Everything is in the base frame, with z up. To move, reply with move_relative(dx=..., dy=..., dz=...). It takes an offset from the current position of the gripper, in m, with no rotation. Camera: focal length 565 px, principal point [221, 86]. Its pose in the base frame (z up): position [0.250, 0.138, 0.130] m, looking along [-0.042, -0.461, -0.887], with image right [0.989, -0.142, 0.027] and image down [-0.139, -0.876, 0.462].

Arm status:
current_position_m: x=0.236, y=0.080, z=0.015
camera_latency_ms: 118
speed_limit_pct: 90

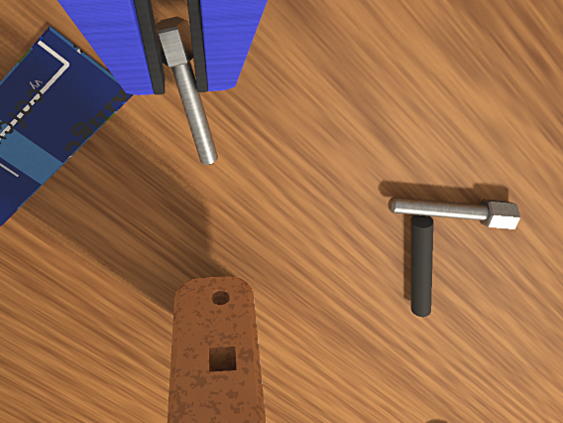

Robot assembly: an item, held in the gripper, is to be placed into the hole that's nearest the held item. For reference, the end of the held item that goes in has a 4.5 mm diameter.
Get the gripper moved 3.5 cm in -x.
move_relative(dx=-0.035, dy=0.000, dz=0.000)
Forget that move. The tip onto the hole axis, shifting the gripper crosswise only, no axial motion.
move_relative(dx=0.000, dy=0.000, dz=0.006)
